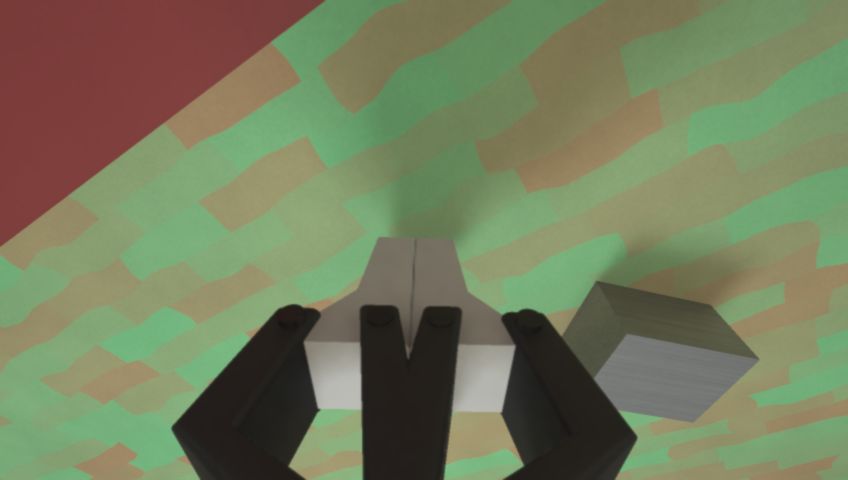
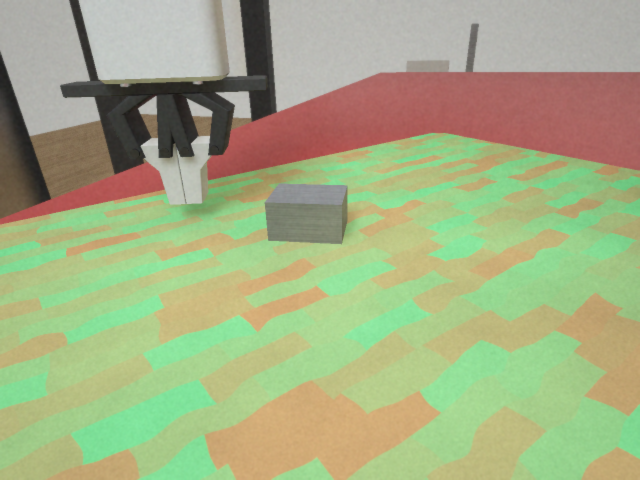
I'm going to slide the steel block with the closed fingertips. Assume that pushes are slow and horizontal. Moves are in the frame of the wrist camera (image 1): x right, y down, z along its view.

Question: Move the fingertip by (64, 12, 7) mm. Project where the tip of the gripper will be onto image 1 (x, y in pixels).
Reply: (654, 311)

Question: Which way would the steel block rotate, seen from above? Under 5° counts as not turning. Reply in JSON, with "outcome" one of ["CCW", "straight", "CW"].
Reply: {"outcome": "CW"}
